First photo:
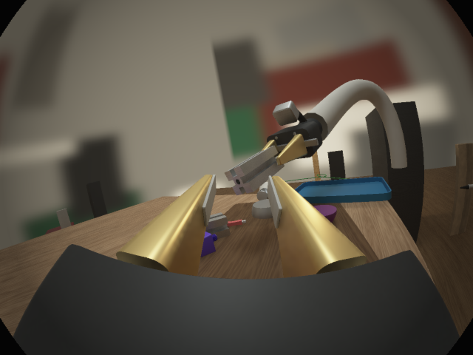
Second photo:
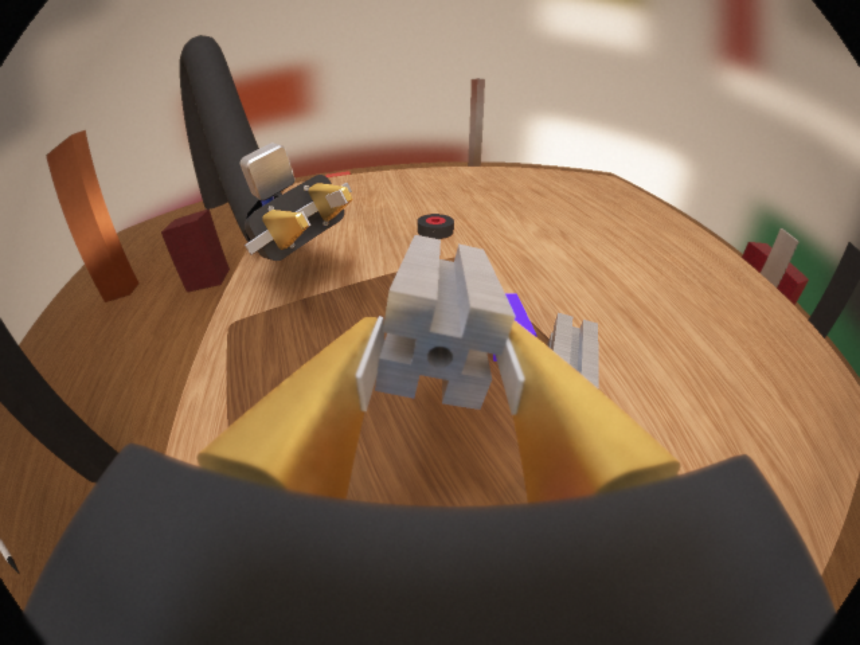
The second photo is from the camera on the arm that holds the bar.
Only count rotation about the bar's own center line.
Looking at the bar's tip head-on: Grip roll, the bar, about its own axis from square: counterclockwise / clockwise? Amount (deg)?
11° counterclockwise
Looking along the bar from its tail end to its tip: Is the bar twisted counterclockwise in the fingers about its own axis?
no
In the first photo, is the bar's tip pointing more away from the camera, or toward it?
toward
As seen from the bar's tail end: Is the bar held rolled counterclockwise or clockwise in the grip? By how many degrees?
11° clockwise
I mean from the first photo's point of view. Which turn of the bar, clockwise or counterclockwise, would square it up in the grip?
clockwise
